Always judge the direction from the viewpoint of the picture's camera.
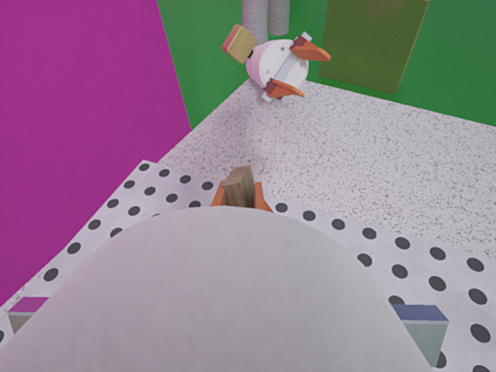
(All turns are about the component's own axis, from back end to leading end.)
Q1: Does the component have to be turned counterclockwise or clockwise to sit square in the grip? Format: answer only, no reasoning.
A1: Clockwise
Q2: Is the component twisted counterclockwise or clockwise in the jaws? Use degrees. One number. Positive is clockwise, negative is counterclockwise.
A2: -13.4
